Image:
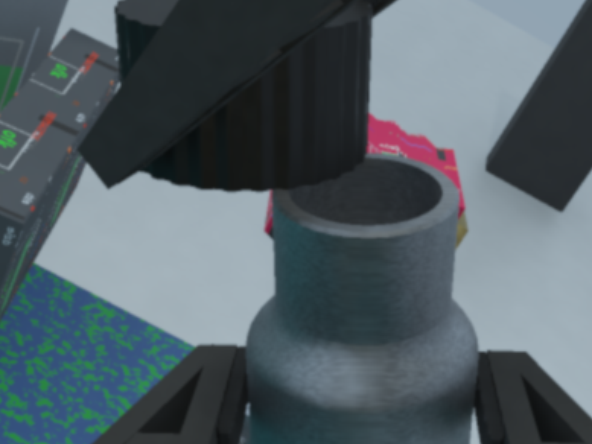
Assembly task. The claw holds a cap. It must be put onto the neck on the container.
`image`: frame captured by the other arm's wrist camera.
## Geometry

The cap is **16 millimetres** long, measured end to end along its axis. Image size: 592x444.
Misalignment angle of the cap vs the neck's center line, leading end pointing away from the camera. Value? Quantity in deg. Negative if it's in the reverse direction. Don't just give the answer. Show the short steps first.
Leading end at (247, 148)
10 mm back along its center line: (245, 60)
If it were straight, that would be at (243, 62)
The difference has a component of 2.7 px away from the camera
At about 3.14 px/mm, that's 2.7 / 3.14 = 0.9 mm
Its tail end leans asin(0.9 / 10) = 5° that way, so its leading end points toward the camera
Answer: -5
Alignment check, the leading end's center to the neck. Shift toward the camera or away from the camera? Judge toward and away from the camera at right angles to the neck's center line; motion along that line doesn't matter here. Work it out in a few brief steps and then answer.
Leading end at (247, 148), neck at (365, 189)
Gap along the axis ≈ 1.3 mm
Pushed straight on, it lands at (248, 159)
Its miss has a component of 30.9 px away from the camera
Scale that way ≈ 3.89 px/mm
Offset = 30.9 / 3.89 = 7.9 mm
Answer: Toward
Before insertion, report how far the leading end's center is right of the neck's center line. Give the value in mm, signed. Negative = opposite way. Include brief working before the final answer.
Leading end at (247, 148), neck at (365, 189)
Gap along the axis ≈ 1.3 mm
Pushed straight on, it lands at (248, 159)
Its miss has a component of 117.0 px left
Scale that way ≈ 9.11 px/mm
Offset = 117.0 / 9.11 = 12.8 mm
Answer: -12.8
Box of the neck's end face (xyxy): [275, 152, 455, 232]
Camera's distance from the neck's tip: 11.0 cm
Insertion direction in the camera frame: [-0.01, 0.85, 0.53]
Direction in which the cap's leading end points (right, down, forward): [-0.02, 0.89, 0.45]
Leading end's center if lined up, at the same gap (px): (365, 178)
